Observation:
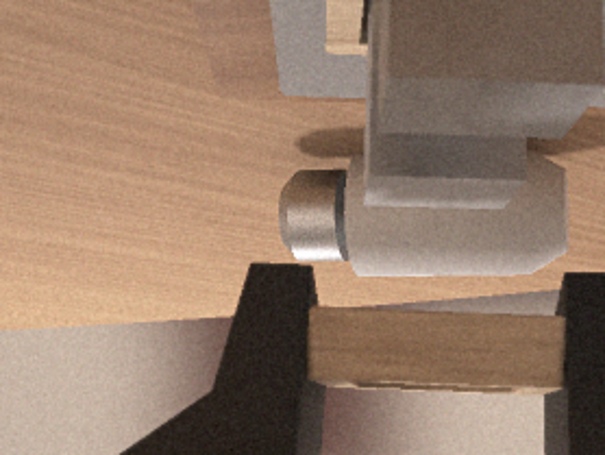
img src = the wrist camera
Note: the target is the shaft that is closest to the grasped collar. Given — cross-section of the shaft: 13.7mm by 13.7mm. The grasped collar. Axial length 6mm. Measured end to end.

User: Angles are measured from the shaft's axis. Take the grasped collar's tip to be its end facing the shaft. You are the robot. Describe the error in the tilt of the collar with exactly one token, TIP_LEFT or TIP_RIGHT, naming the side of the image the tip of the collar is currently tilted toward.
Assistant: TIP_RIGHT

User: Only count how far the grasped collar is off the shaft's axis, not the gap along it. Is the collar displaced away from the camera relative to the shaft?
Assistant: Yes

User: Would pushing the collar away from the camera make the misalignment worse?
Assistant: Yes
